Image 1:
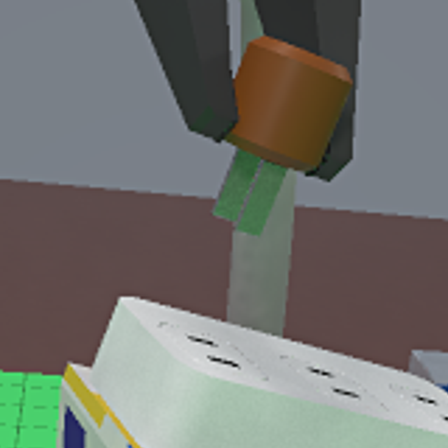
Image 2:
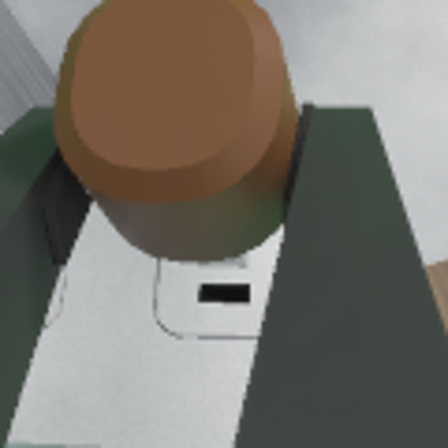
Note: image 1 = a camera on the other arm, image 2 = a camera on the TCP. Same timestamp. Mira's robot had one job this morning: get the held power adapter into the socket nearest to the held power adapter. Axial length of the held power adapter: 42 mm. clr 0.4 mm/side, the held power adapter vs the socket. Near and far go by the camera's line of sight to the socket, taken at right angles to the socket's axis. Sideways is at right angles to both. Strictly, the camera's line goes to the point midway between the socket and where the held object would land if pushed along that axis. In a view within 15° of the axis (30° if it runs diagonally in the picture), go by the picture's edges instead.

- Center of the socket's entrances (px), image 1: (212,351)
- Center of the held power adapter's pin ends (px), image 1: (234,225)
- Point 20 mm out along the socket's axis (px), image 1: (245,273)
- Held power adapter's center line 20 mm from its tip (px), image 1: (267,144)
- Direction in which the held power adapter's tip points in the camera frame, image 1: [-0.36, 0.90, 0.24]
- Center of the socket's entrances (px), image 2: (226,253)
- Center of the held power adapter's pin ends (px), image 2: (227,215)
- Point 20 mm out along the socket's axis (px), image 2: (202,209)
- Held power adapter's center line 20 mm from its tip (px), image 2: (200,157)
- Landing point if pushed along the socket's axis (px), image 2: (258,279)
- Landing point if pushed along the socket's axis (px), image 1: (187,339)

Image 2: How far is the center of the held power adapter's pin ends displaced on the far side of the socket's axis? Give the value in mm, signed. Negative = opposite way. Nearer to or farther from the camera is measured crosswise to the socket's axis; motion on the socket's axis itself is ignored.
-6.1

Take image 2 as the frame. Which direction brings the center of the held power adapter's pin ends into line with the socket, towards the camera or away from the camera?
Away

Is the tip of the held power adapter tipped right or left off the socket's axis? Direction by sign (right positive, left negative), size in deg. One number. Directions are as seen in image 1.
0

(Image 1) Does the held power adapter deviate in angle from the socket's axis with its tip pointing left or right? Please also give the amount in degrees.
0°
